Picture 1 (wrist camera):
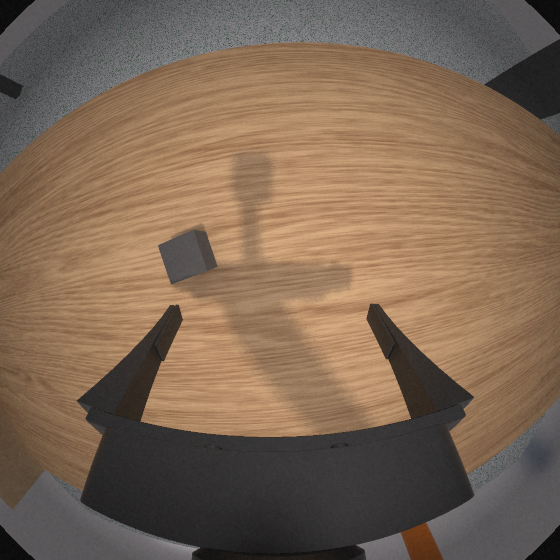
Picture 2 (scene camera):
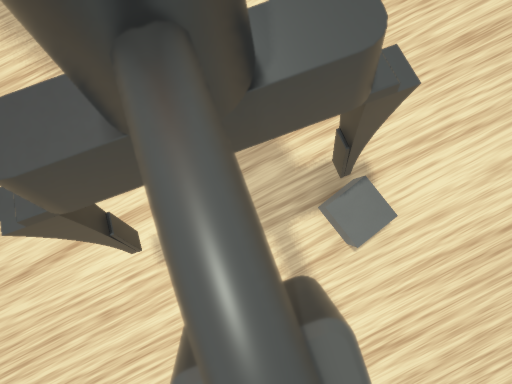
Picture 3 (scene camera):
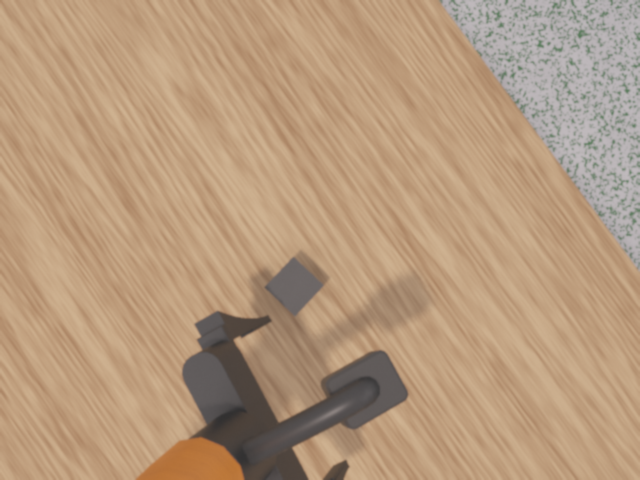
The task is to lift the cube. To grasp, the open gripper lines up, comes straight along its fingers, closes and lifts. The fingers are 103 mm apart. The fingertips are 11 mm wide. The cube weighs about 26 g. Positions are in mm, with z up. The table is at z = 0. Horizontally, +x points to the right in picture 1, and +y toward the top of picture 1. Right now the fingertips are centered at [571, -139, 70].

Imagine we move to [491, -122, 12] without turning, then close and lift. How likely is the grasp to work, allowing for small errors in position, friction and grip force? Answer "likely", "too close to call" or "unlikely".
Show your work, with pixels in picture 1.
Open fingertips: [124, 270] and [236, 268]
Their height above the table: 12 mm
Way in: clear.
The fingers overlap it by 20 mm from their tips.
Width at the pads: 30 mm
Once gripped, the pads press on it head-on.
Weight: about 26 g
Center of mass: [189, 256]
The pads can hold that.
Answer: likely
